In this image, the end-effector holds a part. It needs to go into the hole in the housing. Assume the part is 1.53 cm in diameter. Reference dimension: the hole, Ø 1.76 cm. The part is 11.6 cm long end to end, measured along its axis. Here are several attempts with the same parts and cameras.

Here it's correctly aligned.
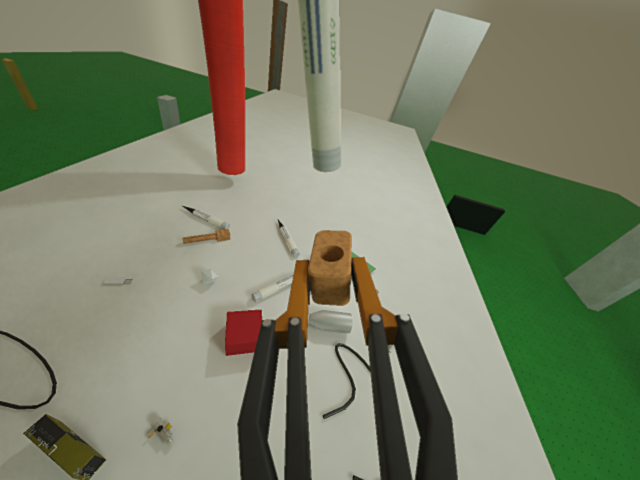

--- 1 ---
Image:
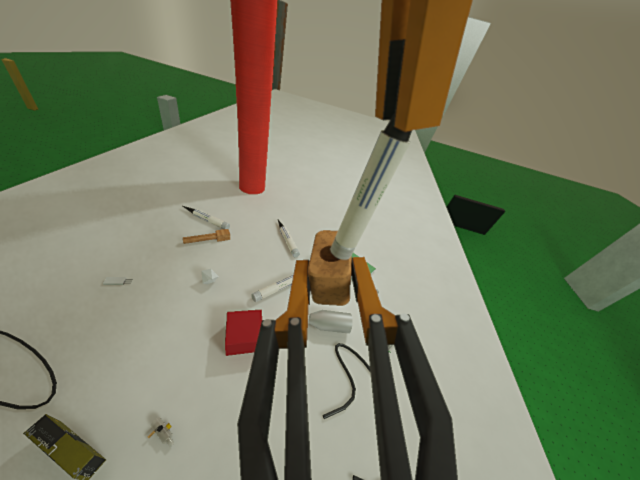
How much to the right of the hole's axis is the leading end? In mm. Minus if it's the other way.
6.2

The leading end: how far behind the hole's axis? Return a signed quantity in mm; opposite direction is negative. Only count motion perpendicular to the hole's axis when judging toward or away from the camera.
-2.2

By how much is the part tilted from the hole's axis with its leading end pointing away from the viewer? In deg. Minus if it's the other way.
0

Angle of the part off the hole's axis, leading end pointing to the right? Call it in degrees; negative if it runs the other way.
-20

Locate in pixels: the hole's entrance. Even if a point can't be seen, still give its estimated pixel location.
(331, 253)

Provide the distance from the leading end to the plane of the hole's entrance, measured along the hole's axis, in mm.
2.4
